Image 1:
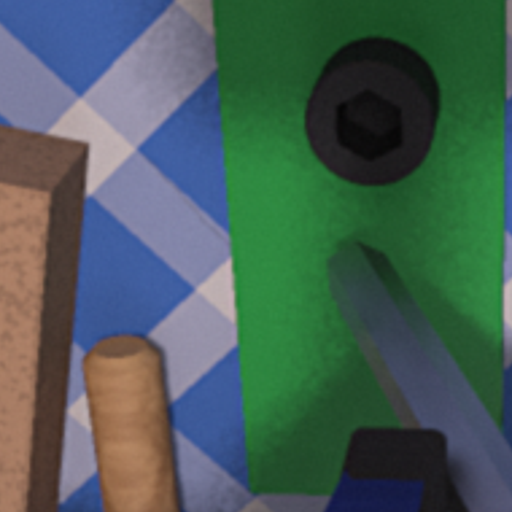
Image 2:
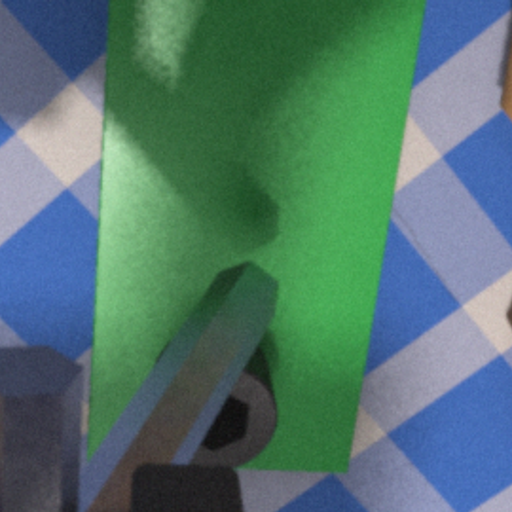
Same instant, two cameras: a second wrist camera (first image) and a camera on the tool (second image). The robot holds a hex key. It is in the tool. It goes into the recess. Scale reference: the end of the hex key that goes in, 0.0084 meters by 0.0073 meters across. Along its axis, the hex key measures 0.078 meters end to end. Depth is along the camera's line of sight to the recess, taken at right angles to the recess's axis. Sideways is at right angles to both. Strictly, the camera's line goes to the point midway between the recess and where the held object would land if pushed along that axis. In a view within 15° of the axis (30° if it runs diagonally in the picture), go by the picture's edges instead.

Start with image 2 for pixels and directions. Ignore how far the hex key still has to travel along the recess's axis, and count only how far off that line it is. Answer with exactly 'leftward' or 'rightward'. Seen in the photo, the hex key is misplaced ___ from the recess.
rightward

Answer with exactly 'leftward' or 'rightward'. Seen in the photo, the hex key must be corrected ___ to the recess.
leftward

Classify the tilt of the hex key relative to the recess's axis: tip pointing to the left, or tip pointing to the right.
right

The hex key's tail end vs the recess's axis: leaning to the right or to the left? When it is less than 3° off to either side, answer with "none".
left

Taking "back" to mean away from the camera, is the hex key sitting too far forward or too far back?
too far forward

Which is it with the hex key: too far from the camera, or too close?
Too close to the camera, 17 mm.

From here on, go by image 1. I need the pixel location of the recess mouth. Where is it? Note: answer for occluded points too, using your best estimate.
[369, 126]

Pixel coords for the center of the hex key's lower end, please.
[355, 269]

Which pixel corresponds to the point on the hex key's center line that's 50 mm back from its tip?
[463, 451]

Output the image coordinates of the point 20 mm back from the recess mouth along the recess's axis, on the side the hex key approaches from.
[348, 183]

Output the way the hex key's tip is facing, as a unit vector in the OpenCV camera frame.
[-0.33, -0.45, 0.83]

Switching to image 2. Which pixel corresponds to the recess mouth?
[216, 420]

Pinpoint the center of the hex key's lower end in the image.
[248, 291]

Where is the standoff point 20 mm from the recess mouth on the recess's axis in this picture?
[227, 504]

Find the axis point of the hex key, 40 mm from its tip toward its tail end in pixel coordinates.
[146, 451]

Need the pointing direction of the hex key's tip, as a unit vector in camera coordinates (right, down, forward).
[0.34, -0.54, 0.77]

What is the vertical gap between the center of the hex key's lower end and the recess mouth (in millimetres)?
1 mm

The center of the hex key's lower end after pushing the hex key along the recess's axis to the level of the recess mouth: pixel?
[247, 286]

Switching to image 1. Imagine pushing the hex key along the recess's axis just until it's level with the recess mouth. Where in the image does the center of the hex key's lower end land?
[356, 266]
